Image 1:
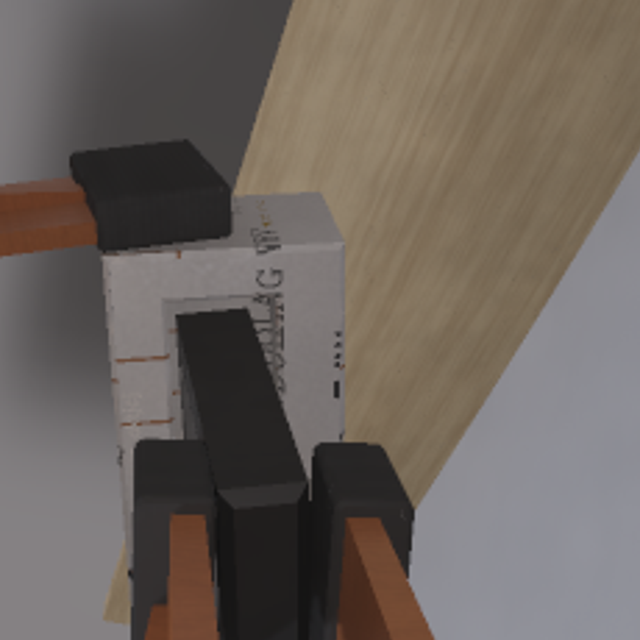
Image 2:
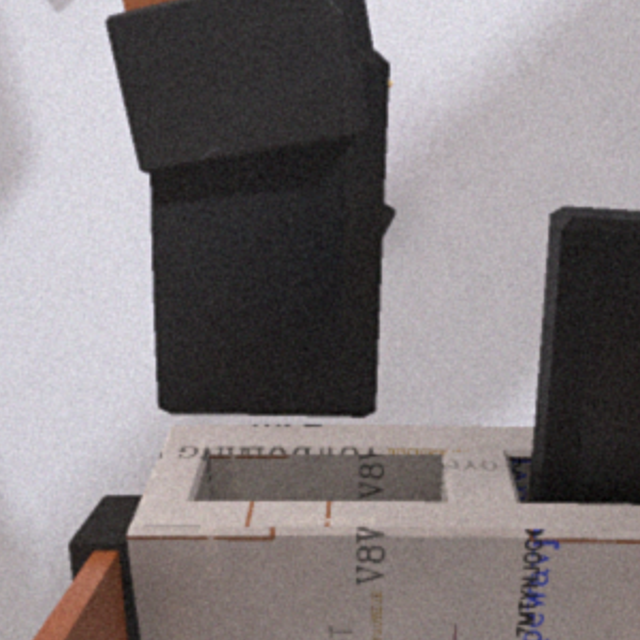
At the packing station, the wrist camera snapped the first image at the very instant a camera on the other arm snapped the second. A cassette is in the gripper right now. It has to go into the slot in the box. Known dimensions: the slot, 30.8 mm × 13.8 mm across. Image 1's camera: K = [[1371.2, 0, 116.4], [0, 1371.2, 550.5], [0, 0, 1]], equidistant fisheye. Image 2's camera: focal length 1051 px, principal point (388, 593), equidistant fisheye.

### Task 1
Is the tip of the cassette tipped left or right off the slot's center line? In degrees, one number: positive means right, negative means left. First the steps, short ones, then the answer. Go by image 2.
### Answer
Tip at (269, 407)
20 mm back along its center line: (269, 243)
If it were straight, that would be at (263, 245)
The difference has a component of 5.6 px right
At about 8.87 px/mm, that's 5.6 / 8.87 = 0.6 mm
Its tail end leans asin(0.6 / 20) = 2° that way, so its tip points left
So: -2
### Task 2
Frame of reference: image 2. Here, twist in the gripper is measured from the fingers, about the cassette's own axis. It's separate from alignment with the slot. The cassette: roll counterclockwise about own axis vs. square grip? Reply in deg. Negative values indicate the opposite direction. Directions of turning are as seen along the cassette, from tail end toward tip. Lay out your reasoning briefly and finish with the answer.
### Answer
Across its tip, its midline runs from (175, 406) to (364, 409)
Square in the fingers, that would run from (176, 403) to (364, 412)
So it's rolled about 5° counterclockwise
So: 5
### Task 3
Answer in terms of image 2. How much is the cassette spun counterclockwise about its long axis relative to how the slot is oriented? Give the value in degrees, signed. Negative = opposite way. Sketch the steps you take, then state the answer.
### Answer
Across its tip, its midline runs from (175, 406) to (364, 409)
Matched to the slot, that would run from (175, 405) to (364, 409)
So it's rolled about 1° counterclockwise
So: 1
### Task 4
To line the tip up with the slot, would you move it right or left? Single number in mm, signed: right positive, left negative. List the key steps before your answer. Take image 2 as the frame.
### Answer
Tip at (269, 407), slot at (322, 472)
Gap along the axis ≈ 9.7 mm
Pushed straight in, it lands at (272, 479)
Its miss has a component of 50.7 px left
Scale that way ≈ 8.03 px/mm
Offset = 50.7 / 8.03 = 6.3 mm
So: 6.3
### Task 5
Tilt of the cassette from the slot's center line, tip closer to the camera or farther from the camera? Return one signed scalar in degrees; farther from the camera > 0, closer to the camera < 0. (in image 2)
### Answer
-3
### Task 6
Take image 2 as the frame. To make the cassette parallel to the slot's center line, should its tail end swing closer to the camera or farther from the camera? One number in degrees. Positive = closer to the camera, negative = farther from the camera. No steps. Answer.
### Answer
3
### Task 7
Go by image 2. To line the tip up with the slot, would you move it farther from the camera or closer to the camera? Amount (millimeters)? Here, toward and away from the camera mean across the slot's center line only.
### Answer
1.4 mm farther
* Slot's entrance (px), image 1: (226, 410)
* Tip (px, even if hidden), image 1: (215, 401)
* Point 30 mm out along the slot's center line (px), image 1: (247, 530)
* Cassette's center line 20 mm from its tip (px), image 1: (237, 486)
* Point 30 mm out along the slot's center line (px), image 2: (319, 238)
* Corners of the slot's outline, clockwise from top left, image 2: (208, 449), (442, 450), (448, 499), (192, 498)
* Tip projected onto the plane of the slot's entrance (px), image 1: (209, 368)
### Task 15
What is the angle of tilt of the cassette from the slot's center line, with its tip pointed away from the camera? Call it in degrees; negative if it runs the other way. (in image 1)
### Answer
-2
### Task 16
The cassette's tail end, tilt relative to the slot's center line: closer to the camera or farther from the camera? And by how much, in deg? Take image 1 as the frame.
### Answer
2 degrees farther
